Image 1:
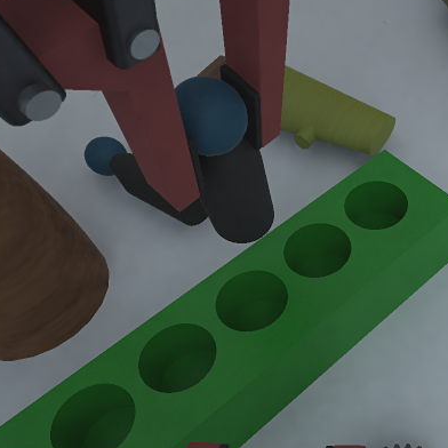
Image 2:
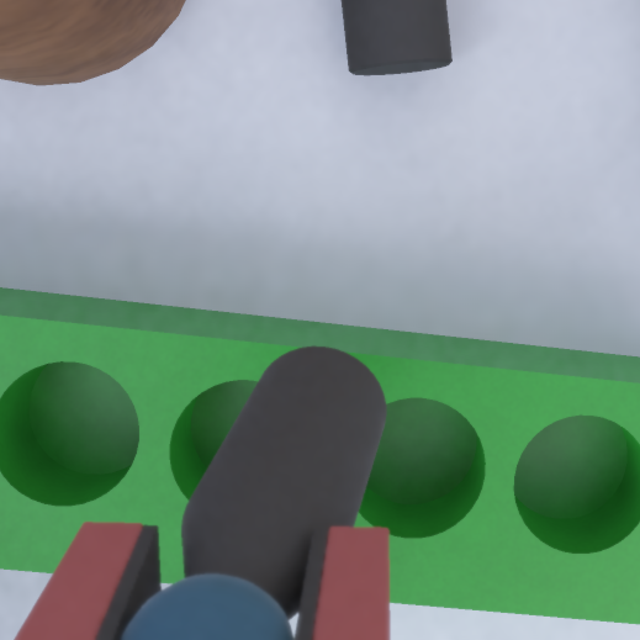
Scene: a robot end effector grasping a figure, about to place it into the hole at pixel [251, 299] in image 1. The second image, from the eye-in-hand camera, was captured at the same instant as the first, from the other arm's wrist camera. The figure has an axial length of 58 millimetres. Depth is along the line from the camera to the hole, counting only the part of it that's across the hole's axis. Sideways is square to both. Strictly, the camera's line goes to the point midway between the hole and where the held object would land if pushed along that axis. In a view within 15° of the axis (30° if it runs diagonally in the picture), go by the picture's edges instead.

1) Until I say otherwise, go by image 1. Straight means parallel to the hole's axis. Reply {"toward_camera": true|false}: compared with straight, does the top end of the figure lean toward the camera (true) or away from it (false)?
{"toward_camera": true}
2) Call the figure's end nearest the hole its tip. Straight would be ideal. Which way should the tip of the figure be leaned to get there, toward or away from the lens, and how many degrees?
Toward the lens, 17.2°
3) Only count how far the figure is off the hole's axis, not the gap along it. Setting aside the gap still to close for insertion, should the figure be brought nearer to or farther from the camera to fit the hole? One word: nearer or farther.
nearer
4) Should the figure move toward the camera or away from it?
toward
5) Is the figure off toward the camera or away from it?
away
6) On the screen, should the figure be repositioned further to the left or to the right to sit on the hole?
It should be repositioned further to the left.
